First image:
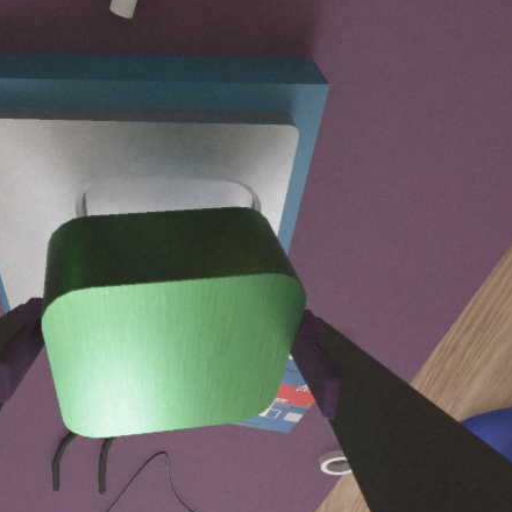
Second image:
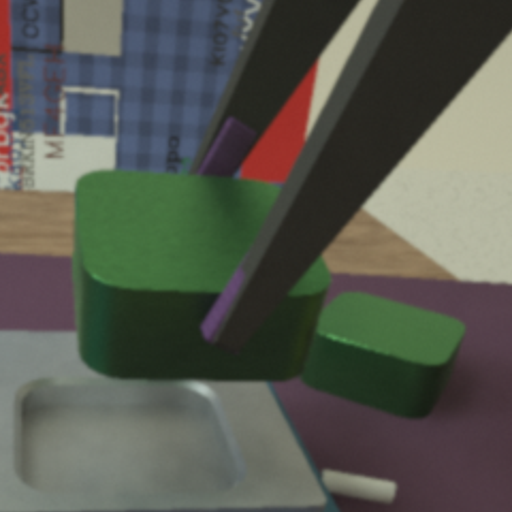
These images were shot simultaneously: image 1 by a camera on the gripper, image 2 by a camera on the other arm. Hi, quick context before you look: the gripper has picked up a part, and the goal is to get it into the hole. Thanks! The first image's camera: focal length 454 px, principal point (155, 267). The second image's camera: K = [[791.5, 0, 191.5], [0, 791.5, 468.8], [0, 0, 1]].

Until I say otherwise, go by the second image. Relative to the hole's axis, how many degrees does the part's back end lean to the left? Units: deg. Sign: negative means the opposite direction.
-2
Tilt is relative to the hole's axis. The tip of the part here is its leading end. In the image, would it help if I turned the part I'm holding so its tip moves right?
Yes
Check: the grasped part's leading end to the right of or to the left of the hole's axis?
Right
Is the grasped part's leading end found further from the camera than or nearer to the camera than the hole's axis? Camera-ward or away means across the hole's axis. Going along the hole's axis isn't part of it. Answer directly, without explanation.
Further
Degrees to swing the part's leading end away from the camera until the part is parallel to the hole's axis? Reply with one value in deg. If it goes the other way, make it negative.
-10
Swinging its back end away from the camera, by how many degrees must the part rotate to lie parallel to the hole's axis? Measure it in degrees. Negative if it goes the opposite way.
10
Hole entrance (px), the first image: (166, 253)
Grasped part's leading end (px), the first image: (160, 295)
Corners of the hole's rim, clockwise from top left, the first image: (77, 180), (260, 185), (238, 312), (93, 306)
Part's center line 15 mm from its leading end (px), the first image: (168, 335)
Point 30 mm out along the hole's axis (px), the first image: (163, 312)
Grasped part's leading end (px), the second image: (184, 313)
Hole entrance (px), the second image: (125, 429)
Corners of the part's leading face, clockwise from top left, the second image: (70, 252), (266, 261), (315, 383), (80, 379)
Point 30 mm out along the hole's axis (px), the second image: (132, 335)
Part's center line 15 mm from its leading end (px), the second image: (192, 264)
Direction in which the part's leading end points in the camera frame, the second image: [-0.13, 0.71, 0.69]
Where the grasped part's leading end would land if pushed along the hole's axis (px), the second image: (172, 427)
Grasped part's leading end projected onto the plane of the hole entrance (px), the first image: (165, 222)
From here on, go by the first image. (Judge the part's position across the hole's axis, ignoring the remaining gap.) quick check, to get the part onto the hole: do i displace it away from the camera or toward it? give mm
away from the camera, 14 mm
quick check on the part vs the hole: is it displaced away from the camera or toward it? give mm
toward the camera, 14 mm
